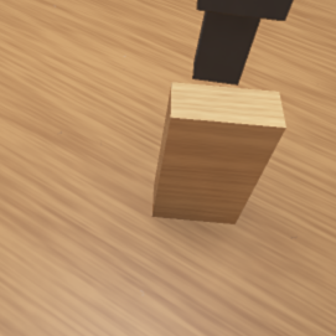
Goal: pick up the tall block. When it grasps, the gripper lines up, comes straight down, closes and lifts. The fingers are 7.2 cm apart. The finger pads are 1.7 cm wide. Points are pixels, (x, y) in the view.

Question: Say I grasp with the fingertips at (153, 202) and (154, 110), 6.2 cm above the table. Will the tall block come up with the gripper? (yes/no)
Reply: yes
